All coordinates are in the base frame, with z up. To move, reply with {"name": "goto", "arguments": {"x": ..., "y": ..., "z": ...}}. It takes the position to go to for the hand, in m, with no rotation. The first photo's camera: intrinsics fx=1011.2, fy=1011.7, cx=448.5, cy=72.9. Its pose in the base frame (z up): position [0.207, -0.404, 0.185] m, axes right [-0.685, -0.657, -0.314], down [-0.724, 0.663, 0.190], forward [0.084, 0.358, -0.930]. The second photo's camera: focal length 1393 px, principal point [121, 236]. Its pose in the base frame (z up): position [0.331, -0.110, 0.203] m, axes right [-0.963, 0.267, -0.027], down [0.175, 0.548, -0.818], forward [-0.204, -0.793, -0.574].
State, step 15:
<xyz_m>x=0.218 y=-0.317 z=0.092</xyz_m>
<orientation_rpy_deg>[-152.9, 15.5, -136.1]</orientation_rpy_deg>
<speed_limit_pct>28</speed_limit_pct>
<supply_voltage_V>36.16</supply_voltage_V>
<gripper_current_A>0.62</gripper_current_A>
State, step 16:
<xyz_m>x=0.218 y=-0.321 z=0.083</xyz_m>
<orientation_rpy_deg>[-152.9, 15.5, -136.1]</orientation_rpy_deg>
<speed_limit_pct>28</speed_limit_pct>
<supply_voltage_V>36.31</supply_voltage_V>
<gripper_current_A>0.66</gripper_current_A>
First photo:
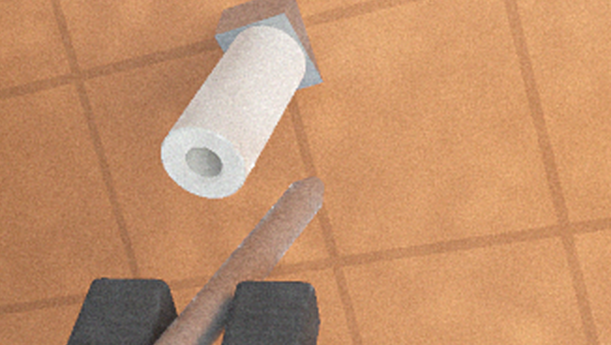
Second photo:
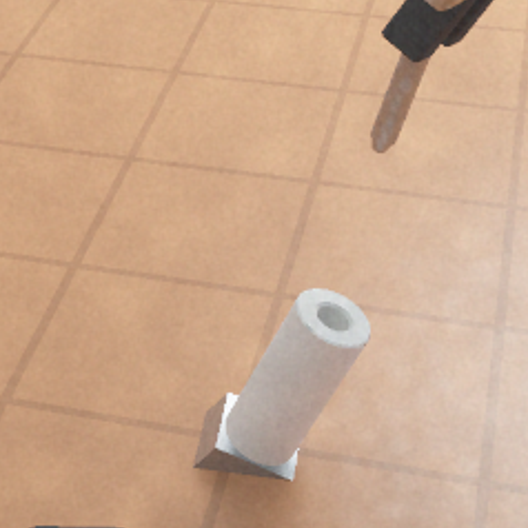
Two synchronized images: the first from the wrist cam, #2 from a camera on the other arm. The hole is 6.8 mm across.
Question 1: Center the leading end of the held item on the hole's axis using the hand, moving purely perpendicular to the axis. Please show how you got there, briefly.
Now at x=0.218 y=-0.321 z=0.083
Move by x=0.012 y=0.029 z=-0.001
x: 0.218 + 0.012 = 0.230
y: -0.321 + 0.029 = -0.292
z: 0.083 - 0.001 = 0.082
Final answer: {"name": "goto", "arguments": {"x": 0.230, "y": -0.292, "z": 0.082}}
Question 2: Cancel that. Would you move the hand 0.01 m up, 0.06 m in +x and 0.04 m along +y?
{"name": "goto", "arguments": {"x": 0.278, "y": -0.281, "z": 0.093}}
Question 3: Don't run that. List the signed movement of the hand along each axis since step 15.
x=0.000 y=-0.004 z=-0.009
